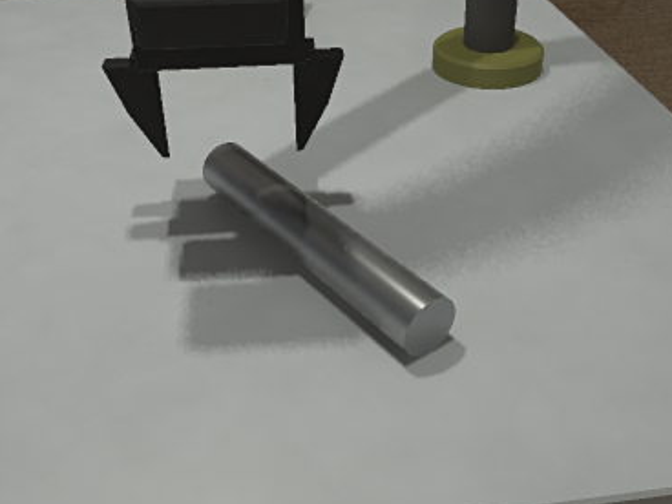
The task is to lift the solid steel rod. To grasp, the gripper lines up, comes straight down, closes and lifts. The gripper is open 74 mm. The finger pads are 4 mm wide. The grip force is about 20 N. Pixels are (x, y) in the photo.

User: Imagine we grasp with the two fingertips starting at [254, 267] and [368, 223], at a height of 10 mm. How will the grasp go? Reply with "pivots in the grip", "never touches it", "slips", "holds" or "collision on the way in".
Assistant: holds
